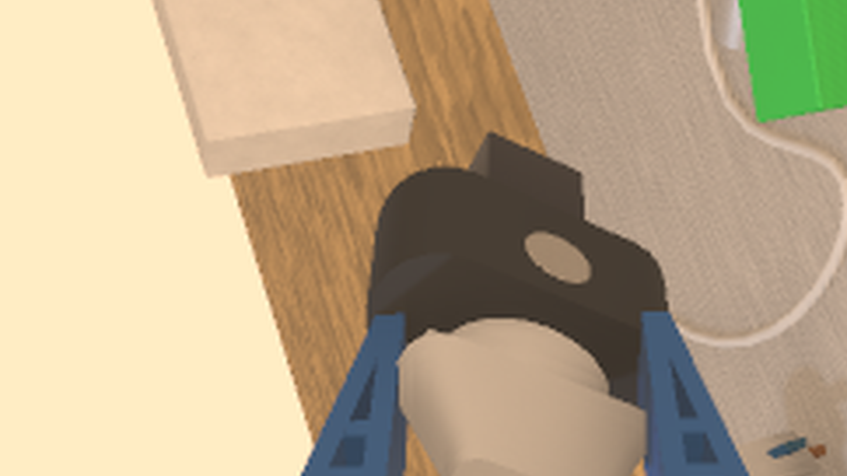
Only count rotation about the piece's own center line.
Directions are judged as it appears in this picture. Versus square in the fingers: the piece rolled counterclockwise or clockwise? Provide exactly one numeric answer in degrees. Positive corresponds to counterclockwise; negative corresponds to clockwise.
-27
